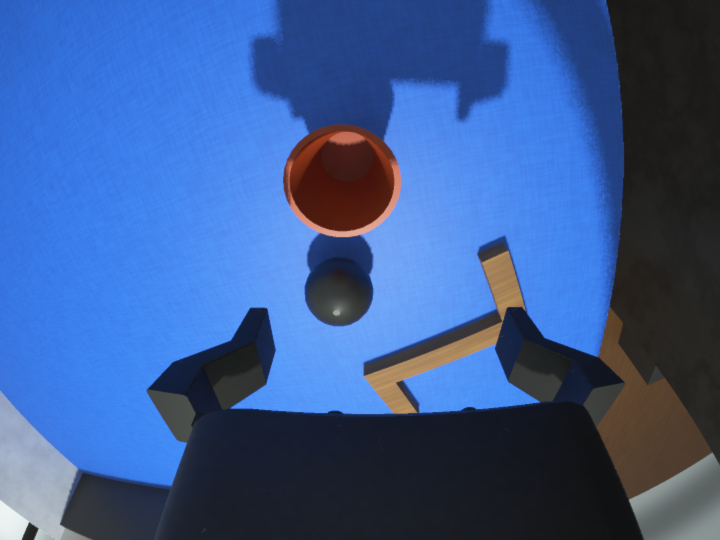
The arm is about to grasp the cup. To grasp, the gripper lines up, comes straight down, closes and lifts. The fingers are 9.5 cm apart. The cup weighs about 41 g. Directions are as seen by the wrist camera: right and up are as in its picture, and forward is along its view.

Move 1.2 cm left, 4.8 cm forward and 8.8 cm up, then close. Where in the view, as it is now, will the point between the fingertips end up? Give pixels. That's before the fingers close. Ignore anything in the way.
[358, 155]

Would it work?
Yes.

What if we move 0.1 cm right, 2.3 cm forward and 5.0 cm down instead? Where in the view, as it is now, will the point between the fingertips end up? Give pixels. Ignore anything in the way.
[385, 422]

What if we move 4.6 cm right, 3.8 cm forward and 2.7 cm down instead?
[468, 367]

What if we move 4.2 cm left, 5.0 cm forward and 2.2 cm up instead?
[303, 274]

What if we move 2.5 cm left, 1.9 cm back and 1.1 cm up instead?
[321, 309]
